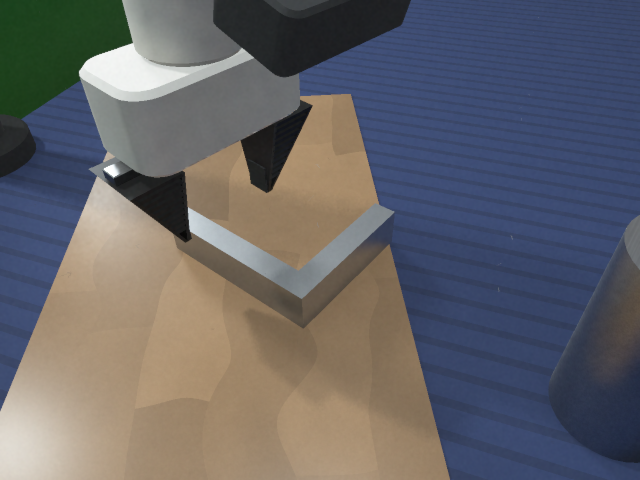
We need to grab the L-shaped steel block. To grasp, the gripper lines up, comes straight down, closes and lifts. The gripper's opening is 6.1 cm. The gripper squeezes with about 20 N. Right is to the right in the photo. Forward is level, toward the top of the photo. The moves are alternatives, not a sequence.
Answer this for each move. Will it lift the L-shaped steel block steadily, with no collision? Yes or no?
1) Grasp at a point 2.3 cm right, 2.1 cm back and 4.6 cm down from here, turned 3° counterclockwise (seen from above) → Yes
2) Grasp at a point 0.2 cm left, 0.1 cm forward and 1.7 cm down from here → No
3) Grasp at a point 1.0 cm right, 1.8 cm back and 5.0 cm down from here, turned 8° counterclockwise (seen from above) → Yes
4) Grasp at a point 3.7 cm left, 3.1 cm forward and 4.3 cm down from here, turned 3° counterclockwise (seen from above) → No
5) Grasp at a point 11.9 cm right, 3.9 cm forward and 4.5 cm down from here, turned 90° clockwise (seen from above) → No
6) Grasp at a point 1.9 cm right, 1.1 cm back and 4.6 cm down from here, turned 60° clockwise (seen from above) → No
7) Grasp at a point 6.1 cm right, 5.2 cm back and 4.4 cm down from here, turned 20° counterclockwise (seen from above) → No
